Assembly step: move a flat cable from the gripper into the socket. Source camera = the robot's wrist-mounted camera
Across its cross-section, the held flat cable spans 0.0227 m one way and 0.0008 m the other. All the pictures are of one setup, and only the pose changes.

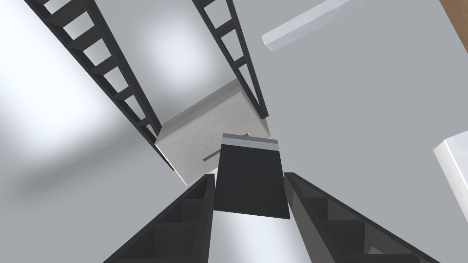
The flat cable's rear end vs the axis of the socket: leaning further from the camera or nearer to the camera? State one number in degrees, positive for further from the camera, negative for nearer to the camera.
1.9
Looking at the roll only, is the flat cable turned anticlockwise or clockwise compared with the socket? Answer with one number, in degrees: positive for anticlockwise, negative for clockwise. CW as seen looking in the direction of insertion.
-39.3
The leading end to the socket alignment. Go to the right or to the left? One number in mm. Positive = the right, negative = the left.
-11
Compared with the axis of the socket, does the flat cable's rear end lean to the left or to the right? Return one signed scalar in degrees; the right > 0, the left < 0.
-2.7
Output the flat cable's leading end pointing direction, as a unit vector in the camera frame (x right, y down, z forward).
[0.03, -0.40, 0.92]
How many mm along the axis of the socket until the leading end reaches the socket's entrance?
6 mm

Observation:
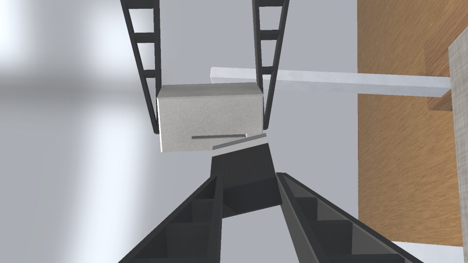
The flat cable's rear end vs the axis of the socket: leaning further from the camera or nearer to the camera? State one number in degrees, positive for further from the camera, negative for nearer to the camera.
2.5
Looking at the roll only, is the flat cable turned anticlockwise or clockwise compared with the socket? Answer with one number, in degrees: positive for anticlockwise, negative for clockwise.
14.3
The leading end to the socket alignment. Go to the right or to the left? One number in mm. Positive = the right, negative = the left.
-8
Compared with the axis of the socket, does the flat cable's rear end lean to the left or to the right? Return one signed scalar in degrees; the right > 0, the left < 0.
-4.2
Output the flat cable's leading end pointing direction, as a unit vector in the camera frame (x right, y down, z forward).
[-0.01, -0.37, 0.93]
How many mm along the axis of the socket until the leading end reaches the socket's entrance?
6 mm

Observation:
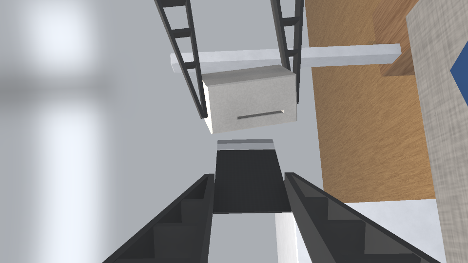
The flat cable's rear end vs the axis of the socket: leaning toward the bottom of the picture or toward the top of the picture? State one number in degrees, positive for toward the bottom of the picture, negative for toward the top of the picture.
1.3
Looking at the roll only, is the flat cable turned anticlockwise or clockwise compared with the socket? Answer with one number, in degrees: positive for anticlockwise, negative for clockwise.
-3.8
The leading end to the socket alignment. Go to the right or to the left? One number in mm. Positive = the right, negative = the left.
15
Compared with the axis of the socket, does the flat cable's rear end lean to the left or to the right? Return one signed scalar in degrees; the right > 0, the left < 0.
-11.3
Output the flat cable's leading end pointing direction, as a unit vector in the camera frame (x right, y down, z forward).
[-0.01, -0.37, 0.93]
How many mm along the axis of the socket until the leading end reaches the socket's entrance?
30 mm

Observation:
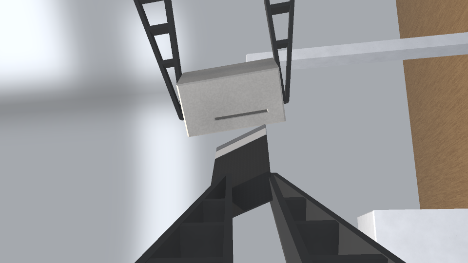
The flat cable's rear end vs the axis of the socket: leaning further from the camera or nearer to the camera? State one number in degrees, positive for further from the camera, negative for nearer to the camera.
4.3
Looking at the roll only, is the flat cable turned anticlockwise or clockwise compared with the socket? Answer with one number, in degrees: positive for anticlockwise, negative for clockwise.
19.4
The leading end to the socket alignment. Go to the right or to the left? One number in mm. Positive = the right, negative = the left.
1
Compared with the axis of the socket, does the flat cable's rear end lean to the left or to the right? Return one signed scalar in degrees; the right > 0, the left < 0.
-2.7
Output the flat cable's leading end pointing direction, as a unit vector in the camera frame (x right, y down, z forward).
[0.03, -0.41, 0.91]
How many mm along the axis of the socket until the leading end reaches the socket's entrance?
12 mm

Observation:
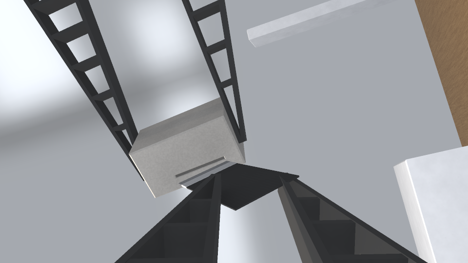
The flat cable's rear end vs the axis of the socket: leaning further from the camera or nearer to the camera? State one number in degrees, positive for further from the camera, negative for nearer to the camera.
-24.9
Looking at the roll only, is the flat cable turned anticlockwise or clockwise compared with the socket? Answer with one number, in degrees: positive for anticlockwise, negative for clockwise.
-6.9
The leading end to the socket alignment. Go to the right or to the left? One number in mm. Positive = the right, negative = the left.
-2
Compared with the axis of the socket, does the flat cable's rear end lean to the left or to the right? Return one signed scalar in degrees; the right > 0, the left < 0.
20.6
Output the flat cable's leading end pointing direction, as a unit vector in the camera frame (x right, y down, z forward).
[-0.42, -0.01, 0.91]
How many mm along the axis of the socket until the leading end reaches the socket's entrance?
8 mm

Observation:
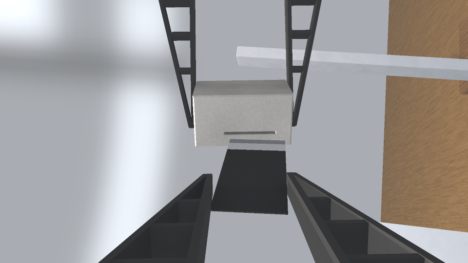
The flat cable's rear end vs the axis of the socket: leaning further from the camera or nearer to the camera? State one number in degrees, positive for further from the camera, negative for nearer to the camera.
-1.2
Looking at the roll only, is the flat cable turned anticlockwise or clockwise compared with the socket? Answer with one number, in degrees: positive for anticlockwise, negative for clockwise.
0.0
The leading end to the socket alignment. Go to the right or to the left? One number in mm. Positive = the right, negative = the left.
-3
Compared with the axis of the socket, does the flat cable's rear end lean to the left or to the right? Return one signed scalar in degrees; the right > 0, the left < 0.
-6.6
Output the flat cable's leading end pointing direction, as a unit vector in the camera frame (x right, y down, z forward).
[0.10, -0.36, 0.93]
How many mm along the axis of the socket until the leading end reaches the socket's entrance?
15 mm

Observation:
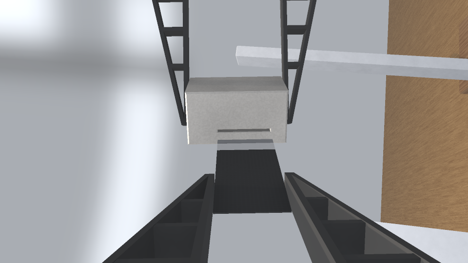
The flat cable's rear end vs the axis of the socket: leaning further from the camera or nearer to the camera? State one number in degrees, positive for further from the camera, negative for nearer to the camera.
0.0
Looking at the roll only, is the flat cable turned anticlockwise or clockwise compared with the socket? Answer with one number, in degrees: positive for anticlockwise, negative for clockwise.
0.0
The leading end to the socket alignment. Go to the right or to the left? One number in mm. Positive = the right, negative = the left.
0
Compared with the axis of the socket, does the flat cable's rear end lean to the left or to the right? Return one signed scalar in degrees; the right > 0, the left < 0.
0.0
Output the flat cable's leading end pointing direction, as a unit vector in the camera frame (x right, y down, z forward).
[-0.01, -0.37, 0.93]
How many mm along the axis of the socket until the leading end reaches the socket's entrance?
11 mm

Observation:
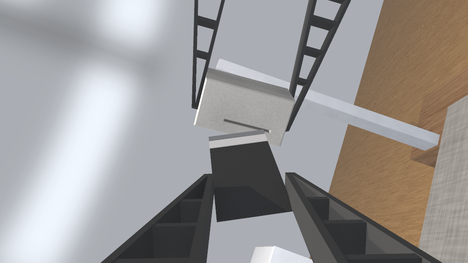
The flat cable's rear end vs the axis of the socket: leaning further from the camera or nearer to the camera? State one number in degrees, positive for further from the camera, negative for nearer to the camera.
7.0
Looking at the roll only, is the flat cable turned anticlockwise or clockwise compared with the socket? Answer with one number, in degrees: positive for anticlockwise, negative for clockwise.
21.3
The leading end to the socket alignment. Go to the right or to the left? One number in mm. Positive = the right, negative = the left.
5
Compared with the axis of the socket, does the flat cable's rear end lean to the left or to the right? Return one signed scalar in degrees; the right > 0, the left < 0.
3.6
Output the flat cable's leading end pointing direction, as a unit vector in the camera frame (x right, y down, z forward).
[-0.10, -0.44, 0.89]
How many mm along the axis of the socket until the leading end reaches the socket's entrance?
29 mm
